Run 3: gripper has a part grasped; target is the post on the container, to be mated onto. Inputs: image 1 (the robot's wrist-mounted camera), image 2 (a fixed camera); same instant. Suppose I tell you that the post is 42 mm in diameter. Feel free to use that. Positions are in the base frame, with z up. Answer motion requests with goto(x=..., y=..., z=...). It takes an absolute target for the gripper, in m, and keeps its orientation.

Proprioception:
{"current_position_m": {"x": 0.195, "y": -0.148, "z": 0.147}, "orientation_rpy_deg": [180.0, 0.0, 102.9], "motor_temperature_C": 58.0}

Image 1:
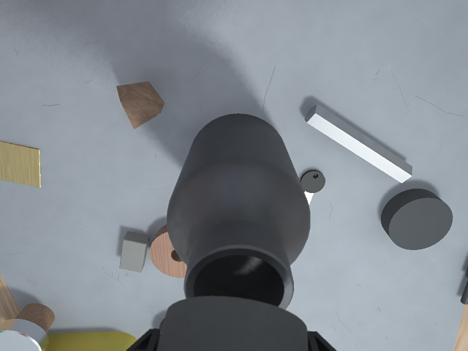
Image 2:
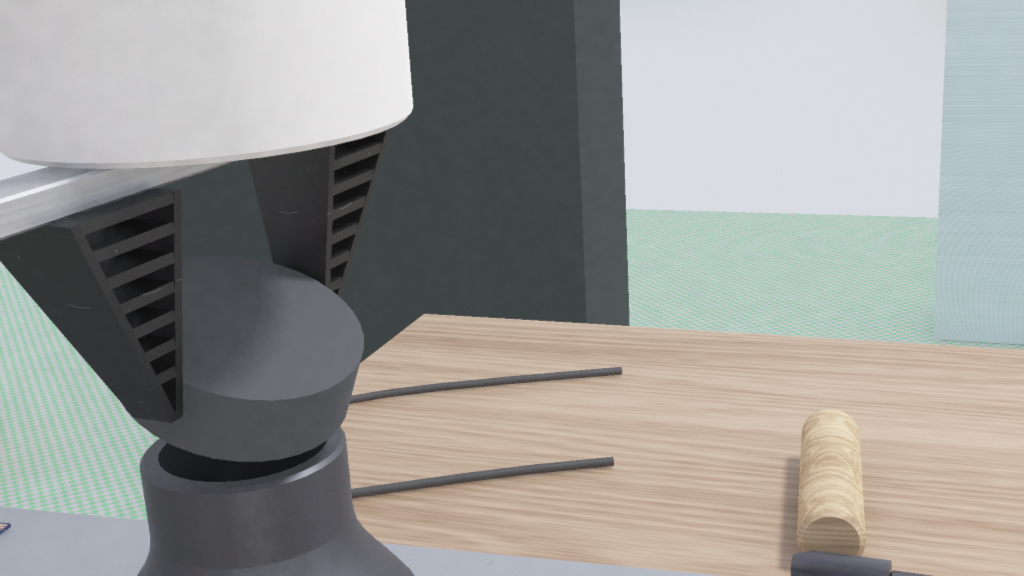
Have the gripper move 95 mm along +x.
goto(x=0.290, y=-0.148, z=0.147)

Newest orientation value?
[180.0, 0.0, 102.9]

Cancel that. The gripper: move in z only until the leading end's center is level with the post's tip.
goto(x=0.195, y=-0.148, z=0.133)
